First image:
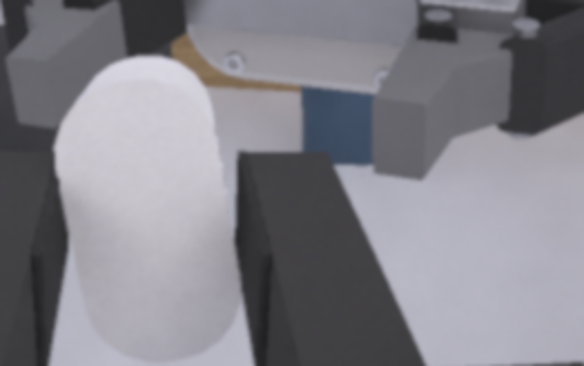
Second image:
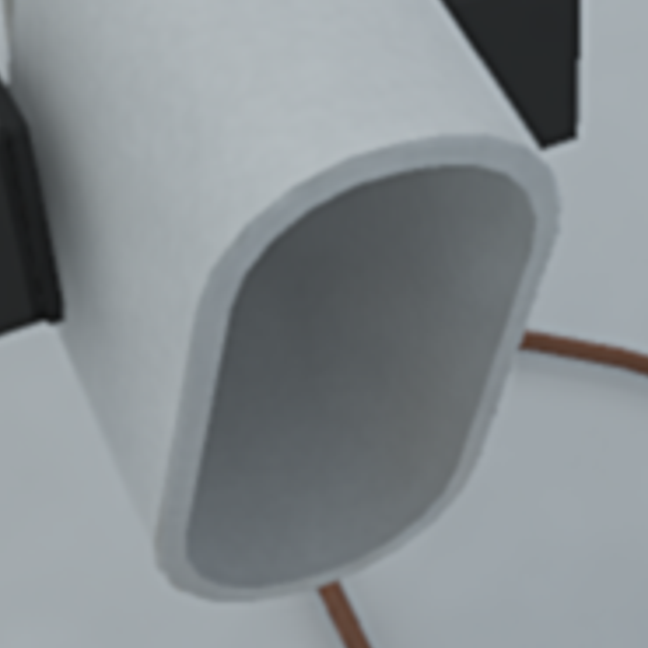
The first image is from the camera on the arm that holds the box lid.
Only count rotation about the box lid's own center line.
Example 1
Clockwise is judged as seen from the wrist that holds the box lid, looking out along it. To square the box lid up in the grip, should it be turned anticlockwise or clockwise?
Clockwise
